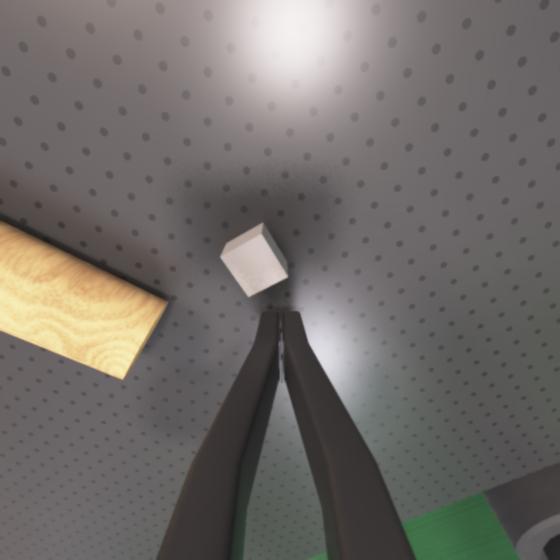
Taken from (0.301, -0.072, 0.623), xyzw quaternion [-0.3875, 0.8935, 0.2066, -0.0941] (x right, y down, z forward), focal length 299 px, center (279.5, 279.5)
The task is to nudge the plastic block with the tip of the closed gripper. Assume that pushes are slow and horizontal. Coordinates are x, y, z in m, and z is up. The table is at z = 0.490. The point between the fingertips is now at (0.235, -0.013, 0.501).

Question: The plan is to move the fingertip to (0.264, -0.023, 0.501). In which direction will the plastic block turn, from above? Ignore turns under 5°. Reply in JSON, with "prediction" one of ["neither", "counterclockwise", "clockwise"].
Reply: {"prediction": "clockwise"}

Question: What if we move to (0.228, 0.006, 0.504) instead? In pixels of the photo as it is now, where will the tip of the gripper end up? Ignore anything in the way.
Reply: (263, 363)

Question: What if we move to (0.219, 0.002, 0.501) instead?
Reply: (281, 366)

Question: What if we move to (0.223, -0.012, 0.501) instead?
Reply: (295, 346)
